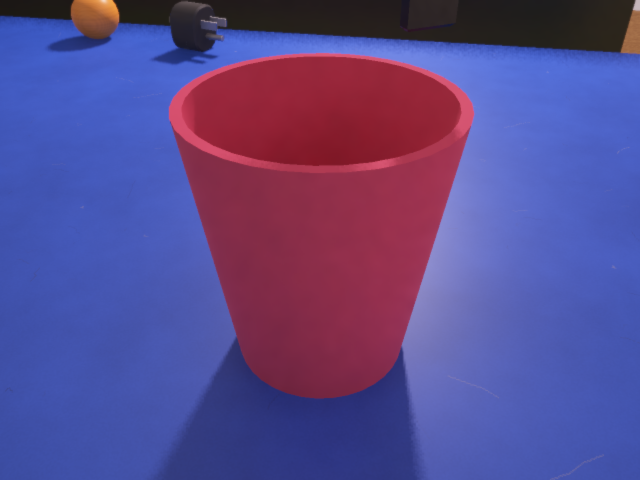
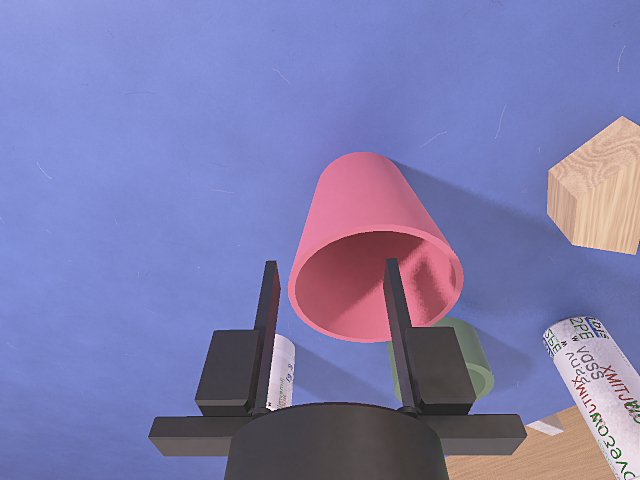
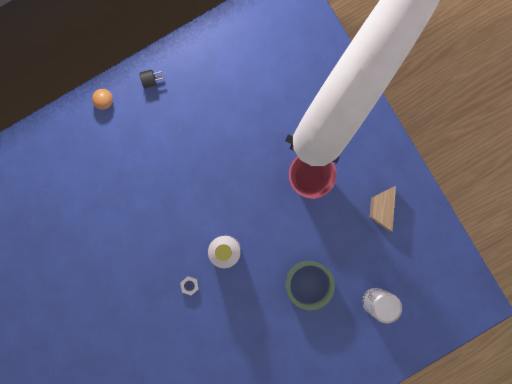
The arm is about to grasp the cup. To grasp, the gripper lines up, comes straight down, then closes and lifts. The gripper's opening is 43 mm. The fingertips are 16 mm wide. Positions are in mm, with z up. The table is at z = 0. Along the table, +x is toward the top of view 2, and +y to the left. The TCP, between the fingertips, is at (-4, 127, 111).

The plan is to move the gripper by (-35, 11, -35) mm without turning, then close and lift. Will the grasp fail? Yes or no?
No

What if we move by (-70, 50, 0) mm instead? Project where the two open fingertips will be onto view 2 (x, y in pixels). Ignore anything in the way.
(196, 364) and (275, 363)

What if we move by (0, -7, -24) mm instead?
(299, 236) and (393, 234)
